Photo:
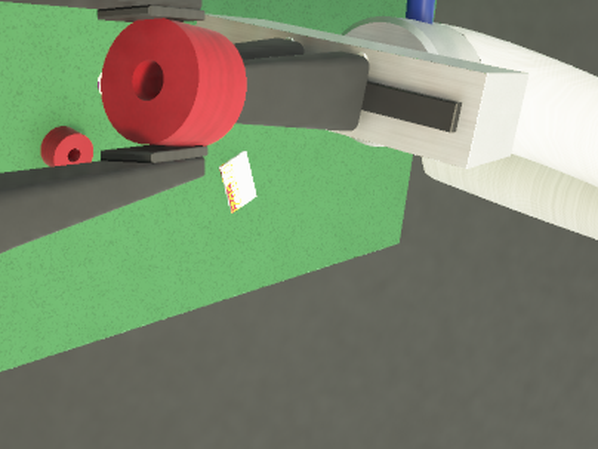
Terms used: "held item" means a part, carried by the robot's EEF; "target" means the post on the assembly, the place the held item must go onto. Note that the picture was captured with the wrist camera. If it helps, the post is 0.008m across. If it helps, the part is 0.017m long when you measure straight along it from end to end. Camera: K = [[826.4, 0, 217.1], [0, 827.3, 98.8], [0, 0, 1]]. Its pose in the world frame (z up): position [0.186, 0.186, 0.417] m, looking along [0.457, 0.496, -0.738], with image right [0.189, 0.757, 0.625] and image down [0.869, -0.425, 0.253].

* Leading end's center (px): (197, 87)
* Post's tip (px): (107, 84)
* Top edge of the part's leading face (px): (200, 29)
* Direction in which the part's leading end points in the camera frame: [0.58, 0.08, 0.81]
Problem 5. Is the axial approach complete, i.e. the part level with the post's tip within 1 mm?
No
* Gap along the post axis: 30 mm
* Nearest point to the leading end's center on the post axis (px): (27, 85)
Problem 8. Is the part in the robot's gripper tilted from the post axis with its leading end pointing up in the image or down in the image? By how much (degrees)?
Down, 6°
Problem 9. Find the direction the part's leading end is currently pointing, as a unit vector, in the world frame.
[0.55, 0.81, -0.21]
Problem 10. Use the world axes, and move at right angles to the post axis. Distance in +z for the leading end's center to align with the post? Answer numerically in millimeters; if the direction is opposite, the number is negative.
-51
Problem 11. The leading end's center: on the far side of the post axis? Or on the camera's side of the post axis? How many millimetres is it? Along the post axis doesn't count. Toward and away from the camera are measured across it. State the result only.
Camera's side, 54 mm
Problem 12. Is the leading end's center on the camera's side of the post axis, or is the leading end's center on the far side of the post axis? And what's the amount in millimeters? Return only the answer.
Camera's side, 54 mm
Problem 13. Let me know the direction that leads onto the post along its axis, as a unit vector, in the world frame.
[0.46, 0.85, -0.26]
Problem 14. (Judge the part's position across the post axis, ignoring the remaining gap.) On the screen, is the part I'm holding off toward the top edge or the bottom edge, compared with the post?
bottom
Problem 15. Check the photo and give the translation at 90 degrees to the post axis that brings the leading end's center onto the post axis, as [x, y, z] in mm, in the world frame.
[4.9, -18.0, -50.9]
